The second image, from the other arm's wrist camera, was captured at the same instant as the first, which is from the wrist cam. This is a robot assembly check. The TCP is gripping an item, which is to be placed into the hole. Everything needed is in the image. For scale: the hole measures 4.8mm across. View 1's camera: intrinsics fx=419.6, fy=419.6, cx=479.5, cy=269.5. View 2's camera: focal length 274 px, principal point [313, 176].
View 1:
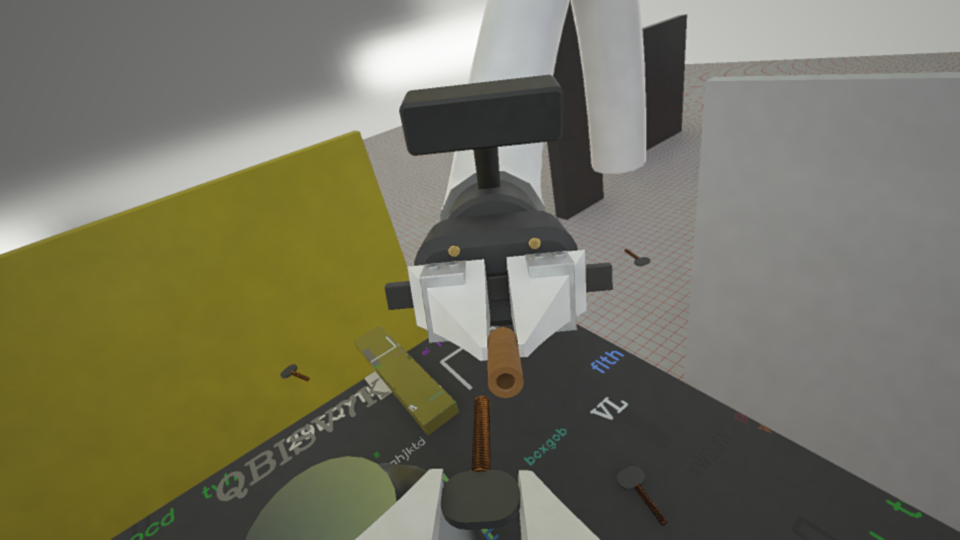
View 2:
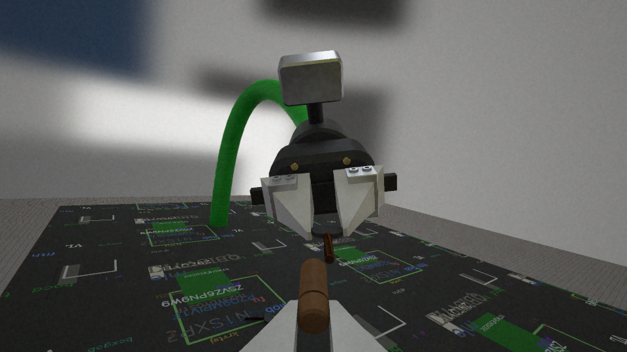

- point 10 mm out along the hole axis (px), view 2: [313, 252]
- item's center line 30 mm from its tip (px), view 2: [326, 228]
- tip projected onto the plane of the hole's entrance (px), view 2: [330, 270]
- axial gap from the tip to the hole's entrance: 6 mm
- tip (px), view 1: [482, 401]
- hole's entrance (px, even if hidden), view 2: [313, 269]
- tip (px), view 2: [329, 259]
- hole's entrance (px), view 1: [505, 382]
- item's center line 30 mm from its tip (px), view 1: [480, 516]
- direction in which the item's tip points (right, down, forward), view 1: [0.02, -0.42, 0.91]
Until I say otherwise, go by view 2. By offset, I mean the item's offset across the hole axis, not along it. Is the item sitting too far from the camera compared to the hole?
Yes
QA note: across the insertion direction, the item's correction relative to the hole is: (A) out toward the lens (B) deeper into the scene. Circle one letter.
A
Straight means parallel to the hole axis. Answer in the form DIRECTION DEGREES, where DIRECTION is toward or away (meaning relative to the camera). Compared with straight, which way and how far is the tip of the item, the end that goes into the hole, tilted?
toward 6.6
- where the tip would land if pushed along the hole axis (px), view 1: [482, 386]
